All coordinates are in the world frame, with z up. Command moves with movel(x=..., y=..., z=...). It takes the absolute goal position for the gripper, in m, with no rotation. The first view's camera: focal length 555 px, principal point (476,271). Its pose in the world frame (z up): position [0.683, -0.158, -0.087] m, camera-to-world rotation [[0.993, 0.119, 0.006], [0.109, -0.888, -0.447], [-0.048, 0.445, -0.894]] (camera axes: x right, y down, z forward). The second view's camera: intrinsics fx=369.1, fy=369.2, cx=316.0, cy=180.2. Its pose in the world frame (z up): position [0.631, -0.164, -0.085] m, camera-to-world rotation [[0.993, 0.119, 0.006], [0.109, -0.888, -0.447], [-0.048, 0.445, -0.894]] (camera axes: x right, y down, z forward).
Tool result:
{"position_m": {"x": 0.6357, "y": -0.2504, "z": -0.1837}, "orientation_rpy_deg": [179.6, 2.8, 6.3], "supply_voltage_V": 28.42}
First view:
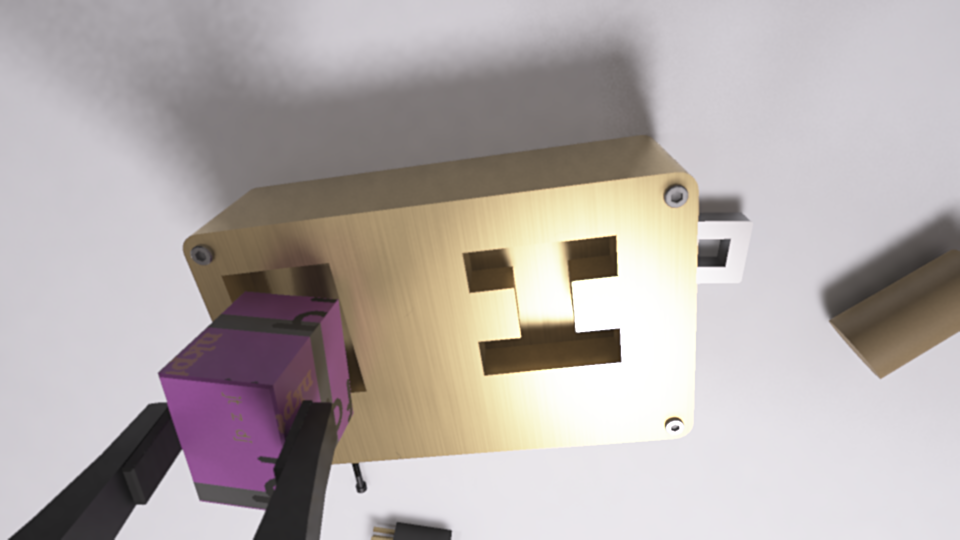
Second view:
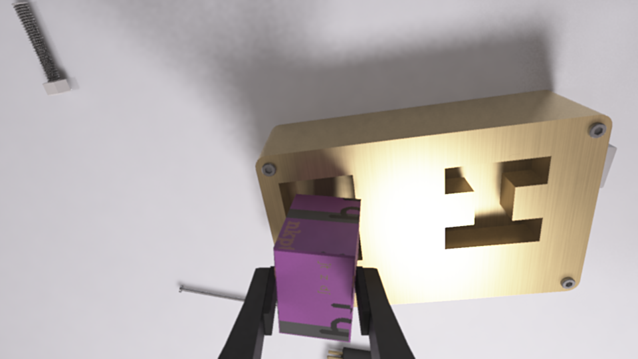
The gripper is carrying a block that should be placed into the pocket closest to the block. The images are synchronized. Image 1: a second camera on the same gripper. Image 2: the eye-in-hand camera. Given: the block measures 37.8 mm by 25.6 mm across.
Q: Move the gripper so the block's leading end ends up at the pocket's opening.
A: movel(x=0.6331, y=-0.2475, z=-0.1876)
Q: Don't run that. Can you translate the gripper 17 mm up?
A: movel(x=0.6357, y=-0.2504, z=-0.1667)
